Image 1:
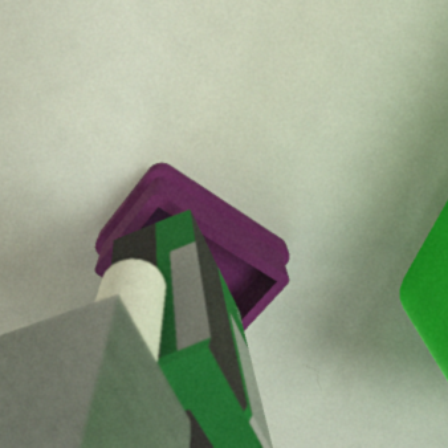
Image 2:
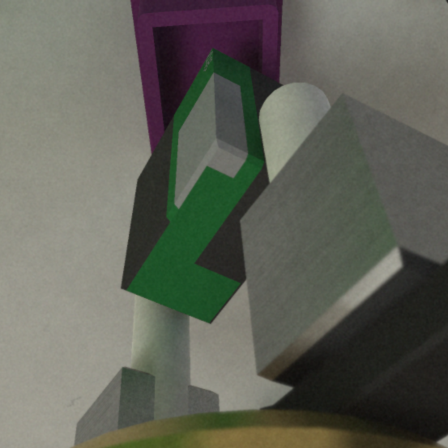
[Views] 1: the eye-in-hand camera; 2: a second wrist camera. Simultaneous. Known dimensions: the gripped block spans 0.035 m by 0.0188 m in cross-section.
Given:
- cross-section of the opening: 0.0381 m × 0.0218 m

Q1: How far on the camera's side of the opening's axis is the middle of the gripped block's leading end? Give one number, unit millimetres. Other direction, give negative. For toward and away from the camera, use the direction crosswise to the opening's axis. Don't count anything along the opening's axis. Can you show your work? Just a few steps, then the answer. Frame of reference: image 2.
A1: Image 2: leading end at (210, 135), opening at (211, 106)
Image 1: leading end at (180, 276), opening at (194, 275)
Let g be the gap along the axis, d the offset away from image 2's camera, and s the offset to the right in image 2
s ≈ -0.4 mm
In image 2 it looks 6.2 mm out along the axis: 0.54 g + 0.84 d = 6.2
In image 1 it looks 0.1 mm out along the axis: 0.6 g - 0.48 d + 0.64 s = 0.1
Solving: g = 4.3 mm, d = 4.6 mm
Final answer: -4.6
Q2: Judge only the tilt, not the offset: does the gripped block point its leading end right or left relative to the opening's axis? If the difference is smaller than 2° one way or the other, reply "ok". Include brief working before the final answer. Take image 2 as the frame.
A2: Leading end at (210, 135)
30 mm back along its center line: (212, 215)
If it were straight, that would be at (214, 230)
The difference has a component of 1.2 px left
At about 5.51 px/mm, that's 1.2 / 5.51 = 0.2 mm
Its rear end leans asin(0.2 / 30) = 0° that way
Final answer: ok
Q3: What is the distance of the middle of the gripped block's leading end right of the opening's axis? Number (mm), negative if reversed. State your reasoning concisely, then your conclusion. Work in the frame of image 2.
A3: Leading end at (210, 135), opening at (211, 106)
Gap along the axis ≈ 4.3 mm
Pushed straight in, it lands at (210, 123)
Its miss has a component of 2.0 px left
Scale that way ≈ 4.54 px/mm
Offset = 2.0 / 4.54 = 0.4 mm
Final answer: -0.4
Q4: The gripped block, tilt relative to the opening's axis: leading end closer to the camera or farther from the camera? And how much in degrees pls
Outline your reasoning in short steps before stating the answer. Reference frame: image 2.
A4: If it were straight, the gripped block would be seen about 35° from end-on
It's seen about 28° from end-on
Its rear end leans 35 - 28 = 7° closer to the camera, so its leading end points farther from the camera
Final answer: 7° farther
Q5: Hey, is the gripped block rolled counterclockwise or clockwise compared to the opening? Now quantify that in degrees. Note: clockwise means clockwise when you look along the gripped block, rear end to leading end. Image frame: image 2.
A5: 32° clockwise
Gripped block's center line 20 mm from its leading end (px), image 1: (187, 341)
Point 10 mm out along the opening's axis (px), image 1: (194, 301)
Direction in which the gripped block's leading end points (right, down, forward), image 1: [-0.18, -0.39, 0.90]
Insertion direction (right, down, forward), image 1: [-0.08, -0.33, 0.94]
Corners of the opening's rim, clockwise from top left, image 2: (152, 27), (263, 19), (260, 171), (169, 176)
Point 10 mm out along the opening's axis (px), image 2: (212, 132)
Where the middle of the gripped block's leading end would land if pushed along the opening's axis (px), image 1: (181, 265)
